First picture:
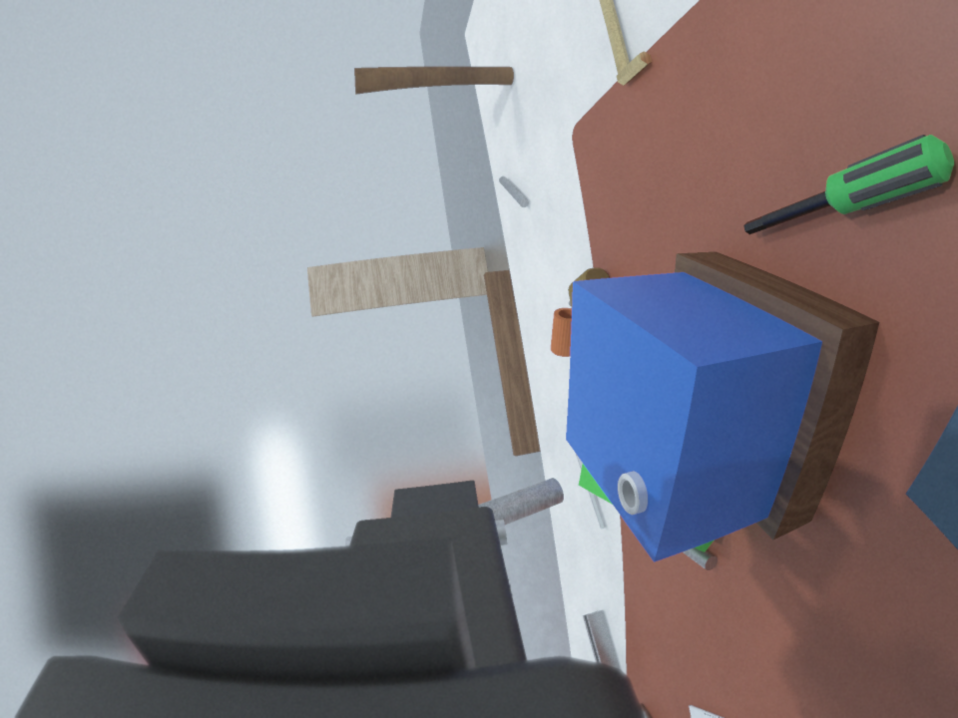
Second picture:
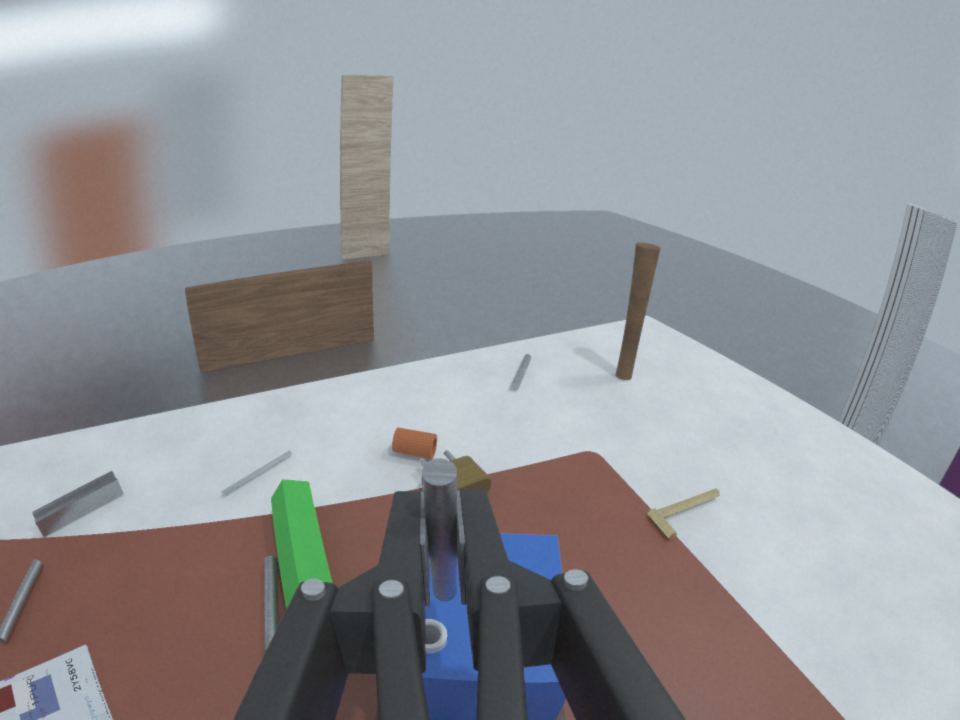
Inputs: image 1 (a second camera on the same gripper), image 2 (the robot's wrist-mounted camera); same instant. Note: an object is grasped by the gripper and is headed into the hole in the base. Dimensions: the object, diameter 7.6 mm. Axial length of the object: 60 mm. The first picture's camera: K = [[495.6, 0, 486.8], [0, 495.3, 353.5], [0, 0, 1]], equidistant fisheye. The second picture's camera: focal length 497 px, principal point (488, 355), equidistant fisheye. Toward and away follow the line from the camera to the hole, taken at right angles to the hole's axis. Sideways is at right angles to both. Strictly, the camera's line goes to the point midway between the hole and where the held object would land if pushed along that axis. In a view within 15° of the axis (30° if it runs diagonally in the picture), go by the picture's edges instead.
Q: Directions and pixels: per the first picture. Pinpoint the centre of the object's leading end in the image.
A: (556, 490)
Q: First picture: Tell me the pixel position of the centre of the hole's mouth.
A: (627, 494)
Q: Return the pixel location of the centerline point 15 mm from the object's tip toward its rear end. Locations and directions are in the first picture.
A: (508, 508)
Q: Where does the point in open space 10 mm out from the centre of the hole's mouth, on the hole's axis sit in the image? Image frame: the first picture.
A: (596, 502)
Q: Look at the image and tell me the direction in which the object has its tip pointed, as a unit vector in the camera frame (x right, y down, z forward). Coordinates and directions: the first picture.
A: [0.90, -0.22, 0.38]
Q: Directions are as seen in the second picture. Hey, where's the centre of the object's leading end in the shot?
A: (444, 590)
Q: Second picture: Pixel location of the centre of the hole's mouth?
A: (428, 633)
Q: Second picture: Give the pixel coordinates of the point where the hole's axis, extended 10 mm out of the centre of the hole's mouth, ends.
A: (427, 618)
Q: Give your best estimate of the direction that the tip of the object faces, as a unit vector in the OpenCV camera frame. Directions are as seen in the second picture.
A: [-0.05, 0.79, 0.61]
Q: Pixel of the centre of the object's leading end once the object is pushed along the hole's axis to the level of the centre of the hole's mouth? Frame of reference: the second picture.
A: (444, 626)
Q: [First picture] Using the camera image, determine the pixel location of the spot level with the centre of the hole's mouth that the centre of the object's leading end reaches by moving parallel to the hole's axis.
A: (623, 473)
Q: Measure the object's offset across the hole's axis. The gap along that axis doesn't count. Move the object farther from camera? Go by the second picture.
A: No
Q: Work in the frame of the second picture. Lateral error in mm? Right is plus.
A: 6 mm
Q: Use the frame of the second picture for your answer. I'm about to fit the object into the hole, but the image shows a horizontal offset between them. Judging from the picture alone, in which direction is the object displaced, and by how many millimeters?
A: Right, 6 mm.
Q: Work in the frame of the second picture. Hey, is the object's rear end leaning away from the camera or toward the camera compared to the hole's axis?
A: Toward
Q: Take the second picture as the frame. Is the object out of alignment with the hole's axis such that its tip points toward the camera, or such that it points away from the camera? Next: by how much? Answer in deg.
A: Away, 11°
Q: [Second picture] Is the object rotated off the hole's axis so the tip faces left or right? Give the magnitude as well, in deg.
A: Right, 2°
